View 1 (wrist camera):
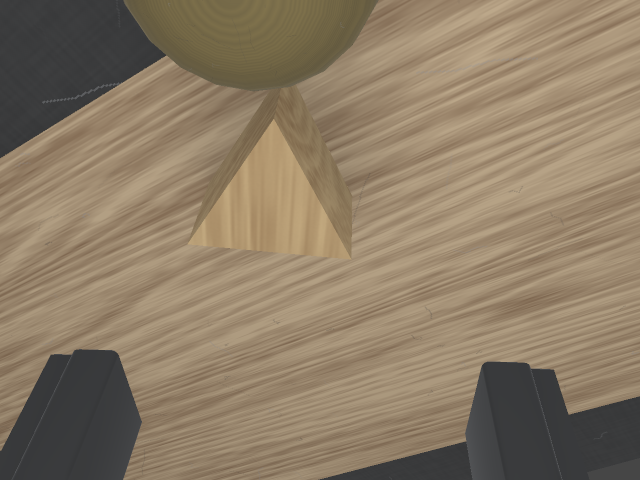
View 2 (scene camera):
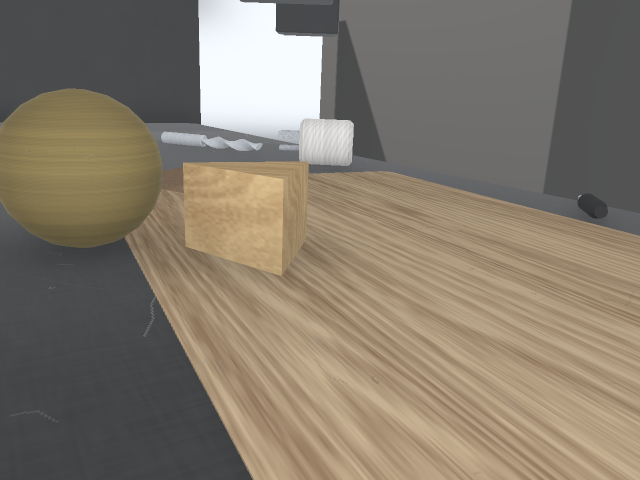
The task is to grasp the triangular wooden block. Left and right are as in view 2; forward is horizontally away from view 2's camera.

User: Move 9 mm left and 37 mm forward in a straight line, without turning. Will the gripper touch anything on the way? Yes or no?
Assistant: No
